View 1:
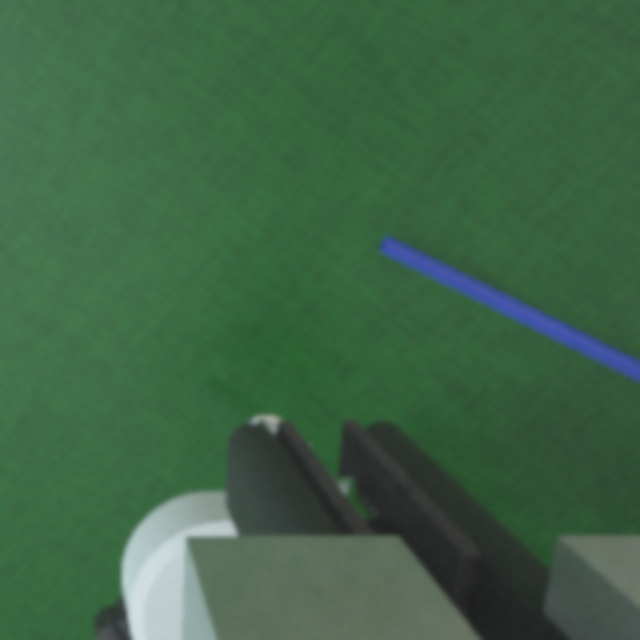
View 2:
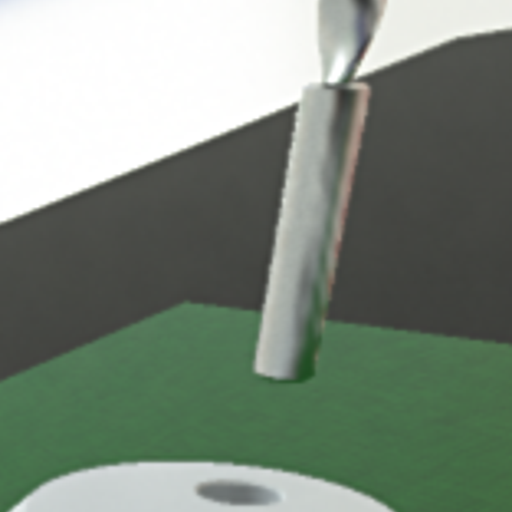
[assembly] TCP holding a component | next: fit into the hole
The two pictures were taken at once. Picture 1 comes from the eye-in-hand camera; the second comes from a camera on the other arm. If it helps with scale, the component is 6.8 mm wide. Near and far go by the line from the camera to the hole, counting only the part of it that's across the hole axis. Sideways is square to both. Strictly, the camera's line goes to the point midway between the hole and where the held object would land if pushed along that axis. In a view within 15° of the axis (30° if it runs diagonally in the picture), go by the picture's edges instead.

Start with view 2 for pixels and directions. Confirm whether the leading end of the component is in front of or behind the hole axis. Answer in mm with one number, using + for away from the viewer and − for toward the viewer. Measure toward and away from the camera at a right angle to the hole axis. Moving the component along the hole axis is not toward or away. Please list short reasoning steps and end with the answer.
View 2: leading end at (282, 377), hole at (239, 492)
View 1: leading end at (214, 396), hole at (233, 582)
Let g be the gap along the axis, d the offset away from view 2's camera, and s the offset to the right in view 2
s ≈ 3.0 mm
In view 2 it looks 14.0 mm out along the axis: 0.95 g + 0.3 d = 14.0
In view 1 it looks -30.3 mm out along the axis: 0.41 g - 0.89 d + 0.21 s = -30.3
Solving: g = 3.3 mm, d = 36.3 mm
Answer: +36.3
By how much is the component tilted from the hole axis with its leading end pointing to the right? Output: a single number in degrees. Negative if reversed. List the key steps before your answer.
Leading end at (282, 377)
30 mm back along its center line: (332, 106)
If it were straight, that would be at (315, 107)
The difference has a component of 17.3 px to the right
At about 9.98 px/mm, that's 17.3 / 9.98 = 1.7 mm
Its rear end leans asin(1.7 / 30) = 3° that way, so its leading end points to the left
Answer: -3
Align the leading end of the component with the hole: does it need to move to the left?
Yes
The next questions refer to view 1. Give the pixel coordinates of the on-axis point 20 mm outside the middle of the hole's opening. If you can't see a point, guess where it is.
(256, 628)
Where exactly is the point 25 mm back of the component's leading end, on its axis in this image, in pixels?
(252, 428)
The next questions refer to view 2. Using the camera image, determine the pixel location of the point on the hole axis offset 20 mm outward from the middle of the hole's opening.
(263, 273)
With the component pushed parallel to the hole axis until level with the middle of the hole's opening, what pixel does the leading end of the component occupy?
(279, 404)
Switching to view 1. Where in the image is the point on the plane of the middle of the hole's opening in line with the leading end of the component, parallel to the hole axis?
(211, 393)
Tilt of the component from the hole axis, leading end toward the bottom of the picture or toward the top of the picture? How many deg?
0°
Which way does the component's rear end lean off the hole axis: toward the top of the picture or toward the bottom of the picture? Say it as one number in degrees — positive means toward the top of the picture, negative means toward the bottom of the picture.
0
